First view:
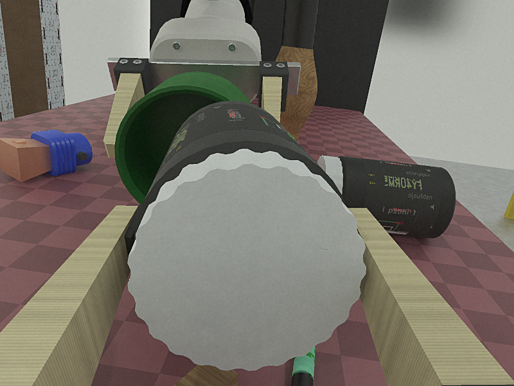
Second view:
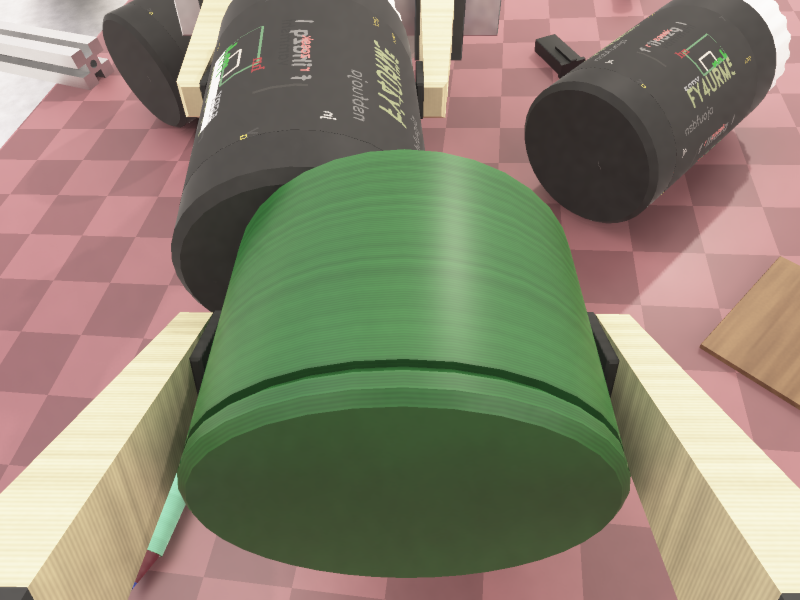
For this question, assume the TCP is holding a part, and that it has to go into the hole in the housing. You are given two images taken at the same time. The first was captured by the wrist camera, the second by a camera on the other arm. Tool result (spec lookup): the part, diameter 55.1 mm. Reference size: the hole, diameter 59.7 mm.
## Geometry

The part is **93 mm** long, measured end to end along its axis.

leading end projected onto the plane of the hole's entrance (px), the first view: (232,160)
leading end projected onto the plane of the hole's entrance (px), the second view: (307,286)
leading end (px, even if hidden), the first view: (232,162)
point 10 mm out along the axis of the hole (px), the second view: (404,254)
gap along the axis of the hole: 2.9 mm
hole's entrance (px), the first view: (189,160)
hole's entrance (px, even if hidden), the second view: (404,288)
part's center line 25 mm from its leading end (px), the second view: (312,193)
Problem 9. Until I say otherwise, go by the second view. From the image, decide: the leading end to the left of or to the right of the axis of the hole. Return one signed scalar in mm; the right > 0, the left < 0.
-19.7
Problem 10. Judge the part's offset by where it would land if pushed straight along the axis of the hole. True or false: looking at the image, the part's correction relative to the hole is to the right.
True
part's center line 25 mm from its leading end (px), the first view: (234,179)
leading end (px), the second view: (309,276)
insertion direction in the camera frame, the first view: [-0.03, -0.42, 0.91]
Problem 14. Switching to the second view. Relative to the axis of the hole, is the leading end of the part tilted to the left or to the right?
right
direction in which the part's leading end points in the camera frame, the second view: [0.07, 0.80, -0.59]
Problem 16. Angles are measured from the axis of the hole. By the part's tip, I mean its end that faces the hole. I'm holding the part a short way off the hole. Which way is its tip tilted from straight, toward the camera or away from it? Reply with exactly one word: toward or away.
away
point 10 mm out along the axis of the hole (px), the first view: (186,168)
